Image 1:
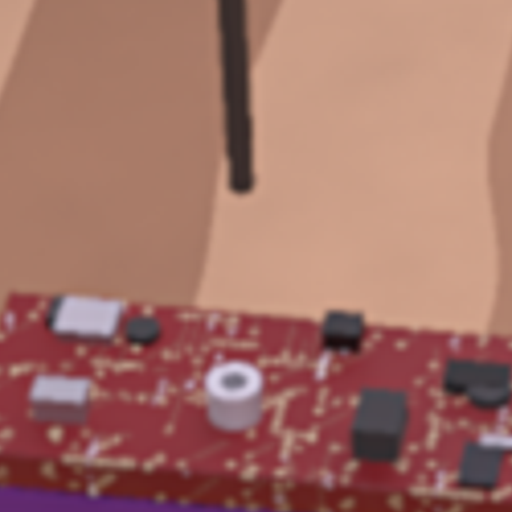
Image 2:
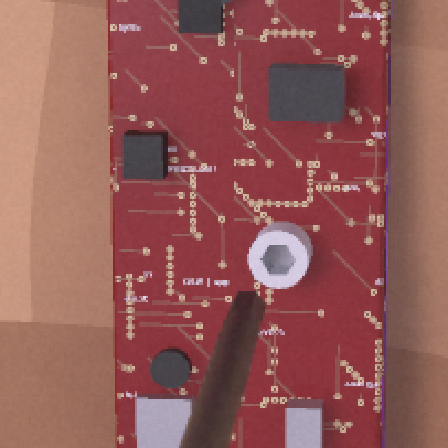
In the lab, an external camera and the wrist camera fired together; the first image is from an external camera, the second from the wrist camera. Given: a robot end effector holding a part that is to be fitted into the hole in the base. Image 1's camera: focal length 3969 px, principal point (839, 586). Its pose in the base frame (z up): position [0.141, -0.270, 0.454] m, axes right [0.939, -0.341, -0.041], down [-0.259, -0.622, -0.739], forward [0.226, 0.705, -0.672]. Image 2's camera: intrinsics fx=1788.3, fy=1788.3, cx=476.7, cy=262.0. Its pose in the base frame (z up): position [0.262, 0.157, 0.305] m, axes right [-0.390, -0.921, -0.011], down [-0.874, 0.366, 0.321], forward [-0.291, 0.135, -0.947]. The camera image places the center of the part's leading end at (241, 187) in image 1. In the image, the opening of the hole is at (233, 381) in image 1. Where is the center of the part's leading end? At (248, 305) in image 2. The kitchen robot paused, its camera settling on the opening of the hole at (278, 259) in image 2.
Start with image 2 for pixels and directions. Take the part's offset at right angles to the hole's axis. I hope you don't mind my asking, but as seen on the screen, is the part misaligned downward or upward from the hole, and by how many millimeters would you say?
Upward, 3.5 mm
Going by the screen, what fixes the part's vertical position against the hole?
Bring it lower
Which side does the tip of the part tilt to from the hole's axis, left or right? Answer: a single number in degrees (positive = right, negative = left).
-3
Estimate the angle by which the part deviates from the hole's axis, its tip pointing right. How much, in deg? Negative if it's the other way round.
-3
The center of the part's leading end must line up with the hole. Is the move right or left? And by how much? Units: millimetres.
Left, 1.0 mm
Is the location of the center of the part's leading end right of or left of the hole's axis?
Right
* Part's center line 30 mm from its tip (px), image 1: (233, 26)
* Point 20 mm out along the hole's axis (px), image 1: (226, 279)
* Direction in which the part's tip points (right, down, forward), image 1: [-0.07, 0.69, 0.72]
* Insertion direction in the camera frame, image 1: [-0.05, 0.73, 0.68]
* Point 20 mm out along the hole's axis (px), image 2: (260, 295)
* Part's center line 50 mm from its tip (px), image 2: (208, 434)
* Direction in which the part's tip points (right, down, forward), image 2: [-0.05, -0.21, 0.98]
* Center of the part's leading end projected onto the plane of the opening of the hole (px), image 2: (284, 235)
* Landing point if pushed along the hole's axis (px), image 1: (255, 387)
